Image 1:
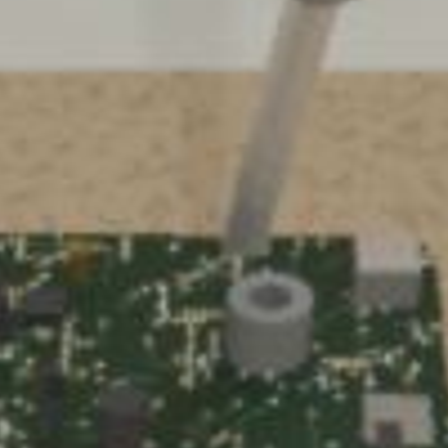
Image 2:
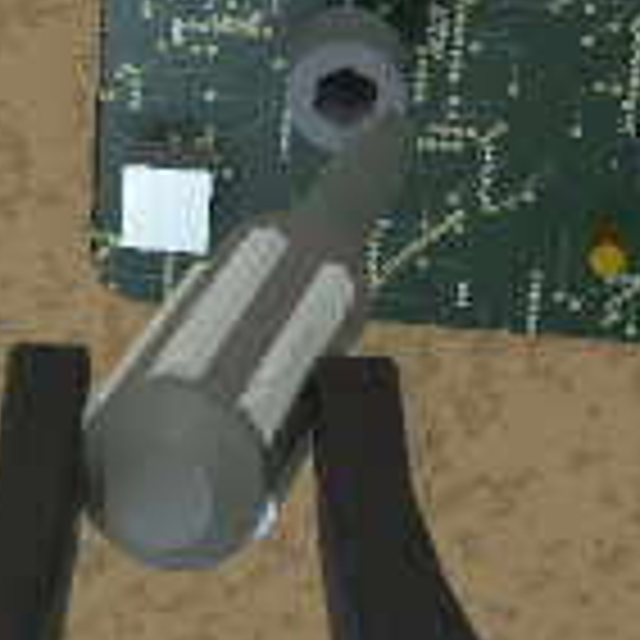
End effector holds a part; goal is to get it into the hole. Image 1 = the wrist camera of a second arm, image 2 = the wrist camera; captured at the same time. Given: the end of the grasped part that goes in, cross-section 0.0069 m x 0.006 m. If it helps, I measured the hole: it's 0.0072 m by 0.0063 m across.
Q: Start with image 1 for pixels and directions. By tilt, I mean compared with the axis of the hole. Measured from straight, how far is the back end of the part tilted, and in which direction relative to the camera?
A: 8°, toward the camera
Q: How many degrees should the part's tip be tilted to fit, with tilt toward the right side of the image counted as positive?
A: 10°
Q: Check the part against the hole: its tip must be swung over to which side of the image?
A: Right
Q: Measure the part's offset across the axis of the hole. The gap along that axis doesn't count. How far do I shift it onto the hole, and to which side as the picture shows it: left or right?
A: 4.6 mm to the right
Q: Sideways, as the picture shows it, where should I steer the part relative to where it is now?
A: Further right
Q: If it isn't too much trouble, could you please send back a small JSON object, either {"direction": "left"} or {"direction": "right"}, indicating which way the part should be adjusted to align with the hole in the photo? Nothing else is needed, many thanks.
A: {"direction": "right"}
